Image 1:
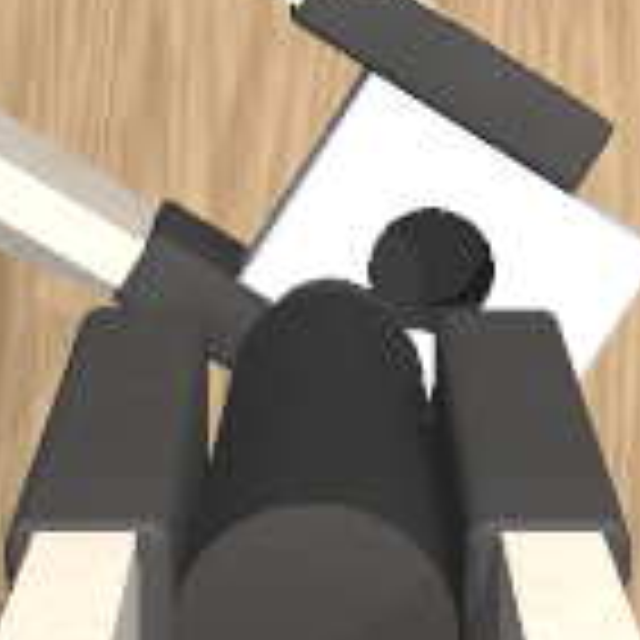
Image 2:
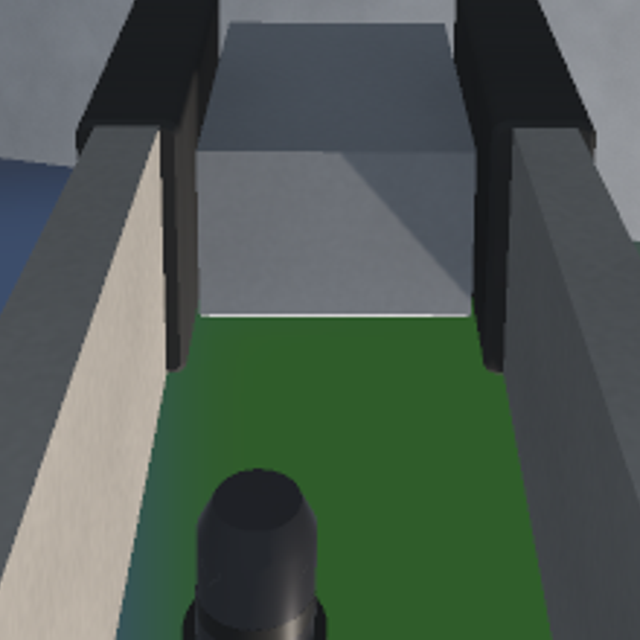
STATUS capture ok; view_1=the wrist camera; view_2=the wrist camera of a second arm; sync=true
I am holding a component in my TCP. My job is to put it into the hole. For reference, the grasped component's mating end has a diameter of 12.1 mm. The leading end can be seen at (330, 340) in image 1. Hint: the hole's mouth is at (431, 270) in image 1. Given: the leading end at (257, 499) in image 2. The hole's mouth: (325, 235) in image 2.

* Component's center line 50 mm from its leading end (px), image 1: (319, 533)
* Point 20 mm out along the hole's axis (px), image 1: (443, 310)
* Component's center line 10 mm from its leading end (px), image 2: (255, 585)
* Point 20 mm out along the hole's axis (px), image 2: (324, 410)
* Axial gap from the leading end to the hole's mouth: 25 mm
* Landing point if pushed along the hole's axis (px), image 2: (255, 273)
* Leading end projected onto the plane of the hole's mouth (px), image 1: (330, 286)

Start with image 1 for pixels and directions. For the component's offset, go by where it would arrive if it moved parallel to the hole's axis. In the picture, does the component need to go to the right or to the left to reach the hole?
It needs to go to the right.

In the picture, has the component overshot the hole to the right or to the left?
It has overshot to the left.

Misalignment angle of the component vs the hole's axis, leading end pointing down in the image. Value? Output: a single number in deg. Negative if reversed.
-1

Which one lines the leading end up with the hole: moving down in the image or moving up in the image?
Up

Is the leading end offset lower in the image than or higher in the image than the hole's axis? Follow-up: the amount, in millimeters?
Lower, 2 mm

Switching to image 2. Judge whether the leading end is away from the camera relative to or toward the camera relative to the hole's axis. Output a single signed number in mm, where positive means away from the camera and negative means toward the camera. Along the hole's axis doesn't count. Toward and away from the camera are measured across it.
-7

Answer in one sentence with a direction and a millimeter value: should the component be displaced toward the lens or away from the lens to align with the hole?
It should be displaced 7 mm away from the lens.
